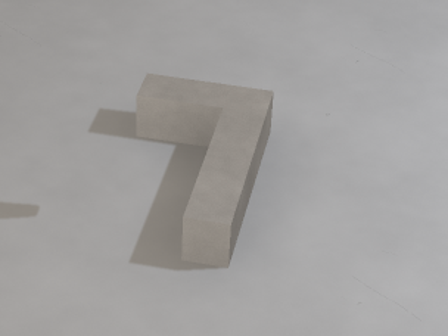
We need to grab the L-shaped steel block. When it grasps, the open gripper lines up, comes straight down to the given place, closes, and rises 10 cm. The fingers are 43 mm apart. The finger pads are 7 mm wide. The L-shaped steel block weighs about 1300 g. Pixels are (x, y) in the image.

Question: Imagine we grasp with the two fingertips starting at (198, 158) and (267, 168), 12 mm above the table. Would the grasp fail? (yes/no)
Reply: no
